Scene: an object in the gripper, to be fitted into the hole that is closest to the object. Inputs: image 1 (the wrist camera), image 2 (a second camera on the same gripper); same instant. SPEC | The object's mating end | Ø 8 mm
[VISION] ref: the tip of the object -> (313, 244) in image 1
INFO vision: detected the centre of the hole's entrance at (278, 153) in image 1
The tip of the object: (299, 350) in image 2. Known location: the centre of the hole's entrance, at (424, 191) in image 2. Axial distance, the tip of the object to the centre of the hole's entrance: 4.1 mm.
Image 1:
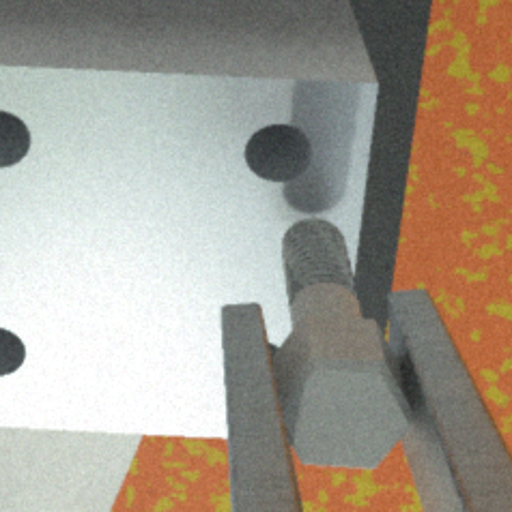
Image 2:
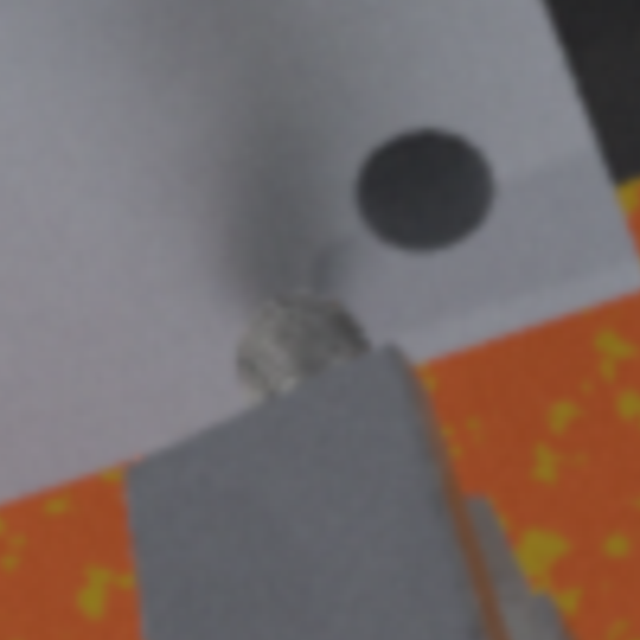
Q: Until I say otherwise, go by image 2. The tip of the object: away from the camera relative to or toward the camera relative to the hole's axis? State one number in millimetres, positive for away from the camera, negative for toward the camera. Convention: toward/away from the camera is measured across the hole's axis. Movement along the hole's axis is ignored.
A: 5.7
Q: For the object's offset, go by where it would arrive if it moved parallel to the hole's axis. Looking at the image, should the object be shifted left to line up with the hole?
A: No
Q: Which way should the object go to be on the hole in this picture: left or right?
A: right
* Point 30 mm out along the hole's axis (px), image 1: (309, 317)
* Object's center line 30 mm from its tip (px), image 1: (341, 408)
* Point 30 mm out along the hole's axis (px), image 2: (536, 520)
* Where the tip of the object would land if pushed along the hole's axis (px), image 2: (290, 309)
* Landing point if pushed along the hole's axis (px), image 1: (308, 224)
